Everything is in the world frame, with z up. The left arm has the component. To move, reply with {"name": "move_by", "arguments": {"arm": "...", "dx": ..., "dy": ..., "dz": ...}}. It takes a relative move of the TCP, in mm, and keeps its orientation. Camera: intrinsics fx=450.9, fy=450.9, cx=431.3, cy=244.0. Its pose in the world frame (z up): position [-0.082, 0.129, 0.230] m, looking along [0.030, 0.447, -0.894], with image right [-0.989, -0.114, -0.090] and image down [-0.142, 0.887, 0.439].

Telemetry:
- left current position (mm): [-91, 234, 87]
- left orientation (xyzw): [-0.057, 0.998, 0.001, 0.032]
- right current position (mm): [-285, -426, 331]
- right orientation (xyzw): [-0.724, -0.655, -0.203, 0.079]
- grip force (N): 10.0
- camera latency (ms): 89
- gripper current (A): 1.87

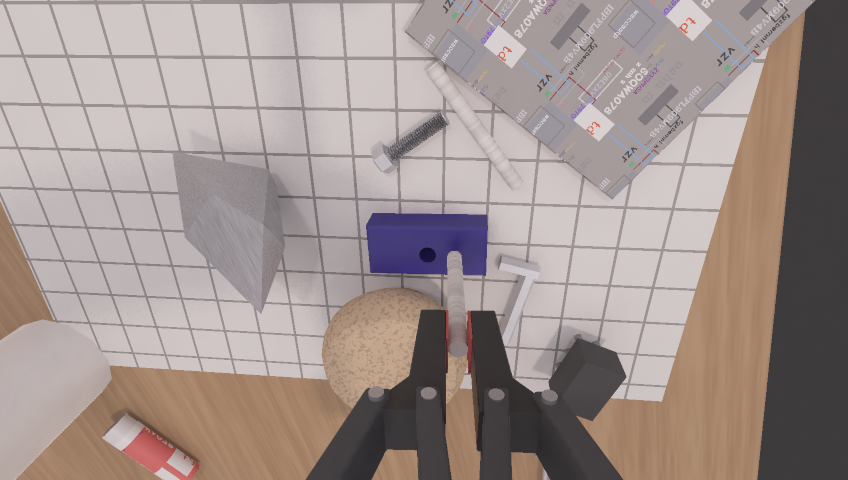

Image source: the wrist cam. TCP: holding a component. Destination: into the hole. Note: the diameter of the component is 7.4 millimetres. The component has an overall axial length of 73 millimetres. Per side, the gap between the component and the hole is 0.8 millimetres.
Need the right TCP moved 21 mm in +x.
{"name": "move_by", "arguments": {"arm": "right", "dx": 21, "dy": 0, "dz": 0}}
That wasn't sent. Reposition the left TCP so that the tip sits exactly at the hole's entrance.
{"name": "move_by", "arguments": {"arm": "left", "dx": 14, "dy": 5, "dz": -7}}
